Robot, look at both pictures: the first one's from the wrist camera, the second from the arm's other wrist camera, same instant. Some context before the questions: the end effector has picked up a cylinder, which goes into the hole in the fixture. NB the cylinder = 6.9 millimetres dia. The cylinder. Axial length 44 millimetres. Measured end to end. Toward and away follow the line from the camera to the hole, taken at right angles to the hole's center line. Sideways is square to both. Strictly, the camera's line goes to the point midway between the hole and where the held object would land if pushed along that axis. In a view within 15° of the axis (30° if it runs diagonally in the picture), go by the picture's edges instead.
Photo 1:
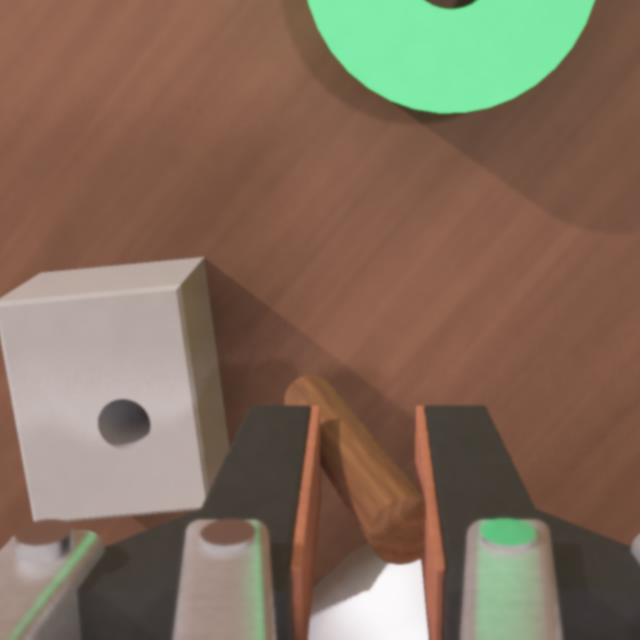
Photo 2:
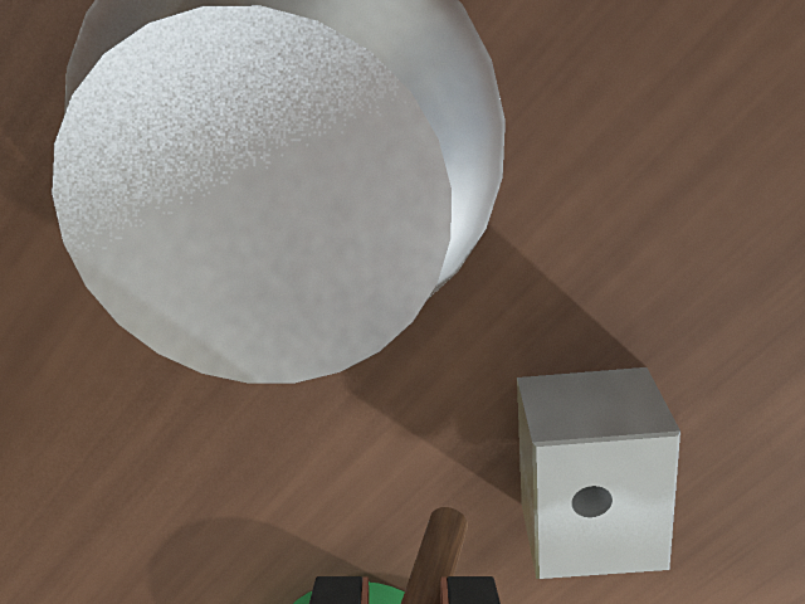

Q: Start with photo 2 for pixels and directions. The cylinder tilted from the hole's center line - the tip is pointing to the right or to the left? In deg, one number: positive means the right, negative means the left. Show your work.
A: Tip at (448, 522)
10 mm back along its center line: (436, 563)
If it were straight, that would be at (451, 564)
The difference has a component of 15.1 px to the left
At about 5.97 px/mm, that's 15.1 / 5.97 = 2.5 mm
Its back end leans asin(2.5 / 10) = 14° that way, so its tip points to the right
Answer: 14
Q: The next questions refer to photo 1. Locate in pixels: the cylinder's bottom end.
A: (309, 399)
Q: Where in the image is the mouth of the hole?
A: (124, 424)
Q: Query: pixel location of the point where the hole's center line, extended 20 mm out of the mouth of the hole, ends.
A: (85, 480)
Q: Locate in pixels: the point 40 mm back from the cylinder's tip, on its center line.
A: (393, 516)
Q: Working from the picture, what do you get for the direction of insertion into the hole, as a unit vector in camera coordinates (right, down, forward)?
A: [0.00, -0.22, 0.97]
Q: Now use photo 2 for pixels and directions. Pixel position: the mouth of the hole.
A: (591, 501)
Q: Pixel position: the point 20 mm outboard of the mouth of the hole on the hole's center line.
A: (619, 590)
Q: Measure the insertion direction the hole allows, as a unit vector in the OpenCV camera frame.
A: [0.00, -0.45, 0.89]
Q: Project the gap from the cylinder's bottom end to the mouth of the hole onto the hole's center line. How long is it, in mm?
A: 1.0 mm
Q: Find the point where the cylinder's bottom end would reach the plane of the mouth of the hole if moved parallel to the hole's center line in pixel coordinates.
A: (448, 518)
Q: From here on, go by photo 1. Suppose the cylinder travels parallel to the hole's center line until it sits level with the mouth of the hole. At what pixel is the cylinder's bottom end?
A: (309, 397)
